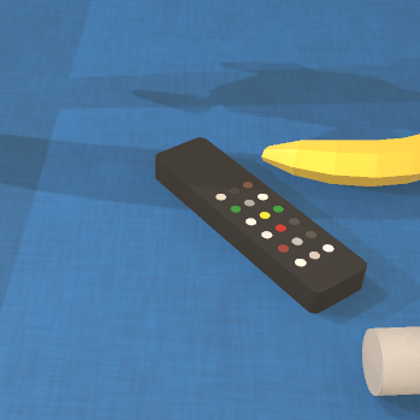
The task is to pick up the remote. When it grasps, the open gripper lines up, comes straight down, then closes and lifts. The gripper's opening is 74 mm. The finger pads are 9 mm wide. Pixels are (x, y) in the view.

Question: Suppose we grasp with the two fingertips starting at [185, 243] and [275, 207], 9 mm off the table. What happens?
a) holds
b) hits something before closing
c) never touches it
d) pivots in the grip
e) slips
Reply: b
